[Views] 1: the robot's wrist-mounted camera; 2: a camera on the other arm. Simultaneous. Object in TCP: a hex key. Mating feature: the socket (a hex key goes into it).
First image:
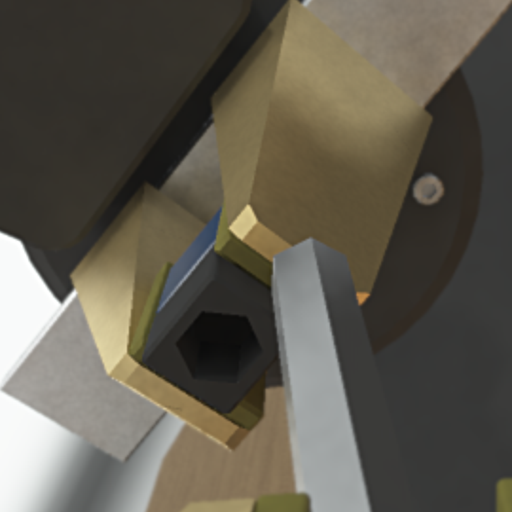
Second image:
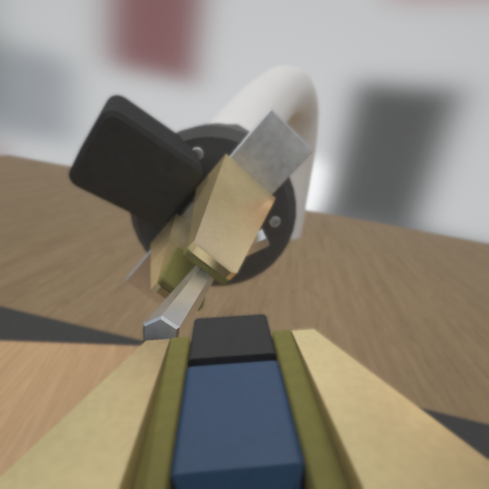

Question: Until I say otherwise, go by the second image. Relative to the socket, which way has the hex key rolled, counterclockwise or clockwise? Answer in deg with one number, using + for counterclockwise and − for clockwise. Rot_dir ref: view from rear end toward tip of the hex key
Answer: -23.6
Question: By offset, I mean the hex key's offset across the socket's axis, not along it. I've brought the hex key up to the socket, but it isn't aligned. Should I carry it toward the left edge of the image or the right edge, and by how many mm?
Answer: The right edge, 11.2 mm
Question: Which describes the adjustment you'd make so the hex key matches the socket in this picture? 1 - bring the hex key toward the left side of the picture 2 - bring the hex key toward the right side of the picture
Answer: 2
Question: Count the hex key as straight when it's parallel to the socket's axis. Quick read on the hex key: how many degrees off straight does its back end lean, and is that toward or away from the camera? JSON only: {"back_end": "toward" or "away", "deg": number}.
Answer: {"back_end": "away", "deg": 8.3}
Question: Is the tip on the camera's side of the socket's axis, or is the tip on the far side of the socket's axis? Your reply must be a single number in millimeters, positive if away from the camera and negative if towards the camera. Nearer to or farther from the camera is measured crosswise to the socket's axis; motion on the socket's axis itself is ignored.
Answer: 2.9
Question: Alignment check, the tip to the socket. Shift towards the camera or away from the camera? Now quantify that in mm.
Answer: 2.9 mm towards
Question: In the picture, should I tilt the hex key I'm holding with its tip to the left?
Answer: No
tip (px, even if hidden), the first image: (308, 271)
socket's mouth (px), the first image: (220, 348)
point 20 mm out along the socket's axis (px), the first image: (202, 473)
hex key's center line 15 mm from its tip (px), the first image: (330, 382)
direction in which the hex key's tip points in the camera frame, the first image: [-0.22, -0.51, 0.83]
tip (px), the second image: (160, 336)
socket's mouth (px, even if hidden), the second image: (231, 342)
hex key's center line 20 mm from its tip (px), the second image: (187, 296)
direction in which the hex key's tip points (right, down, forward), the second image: [-0.04, 0.15, -0.99]
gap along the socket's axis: 3.8 mm
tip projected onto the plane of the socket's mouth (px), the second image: (155, 351)
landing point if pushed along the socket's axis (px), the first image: (306, 256)
